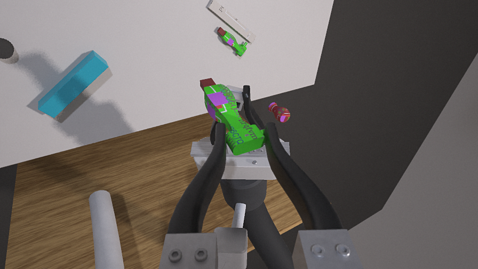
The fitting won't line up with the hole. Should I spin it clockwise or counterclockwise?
Spin it 15° clockwise.
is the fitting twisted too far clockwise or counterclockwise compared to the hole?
counterclockwise
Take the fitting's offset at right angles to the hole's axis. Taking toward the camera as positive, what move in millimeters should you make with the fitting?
-23.2 mm
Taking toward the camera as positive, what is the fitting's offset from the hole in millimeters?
23.2 mm
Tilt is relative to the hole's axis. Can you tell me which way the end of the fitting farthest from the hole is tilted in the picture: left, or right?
Right
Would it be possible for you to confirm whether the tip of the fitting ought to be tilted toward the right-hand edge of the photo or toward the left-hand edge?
It ought to be tilted toward the right-hand edge.
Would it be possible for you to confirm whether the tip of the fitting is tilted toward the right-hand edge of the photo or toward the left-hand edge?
It is tilted toward the left-hand edge.
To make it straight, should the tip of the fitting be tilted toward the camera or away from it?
The tip should be tilted 12° away from the camera.
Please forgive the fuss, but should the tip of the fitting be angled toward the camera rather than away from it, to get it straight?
No
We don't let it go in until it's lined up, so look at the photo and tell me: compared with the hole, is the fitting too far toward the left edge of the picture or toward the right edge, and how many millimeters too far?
Toward the left edge, 22.4 mm
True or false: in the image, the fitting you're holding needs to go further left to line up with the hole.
False
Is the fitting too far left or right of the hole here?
left
